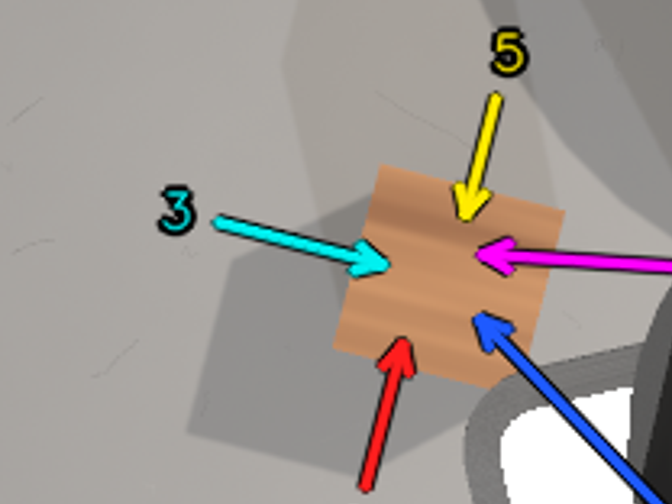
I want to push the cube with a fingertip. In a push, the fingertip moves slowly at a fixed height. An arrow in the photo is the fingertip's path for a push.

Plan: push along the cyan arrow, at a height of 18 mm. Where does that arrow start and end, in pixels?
From [218, 222] to [382, 264]

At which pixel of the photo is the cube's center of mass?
[452, 283]

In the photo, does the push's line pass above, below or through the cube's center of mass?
Through it

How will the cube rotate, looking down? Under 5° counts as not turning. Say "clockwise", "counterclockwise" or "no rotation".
no rotation
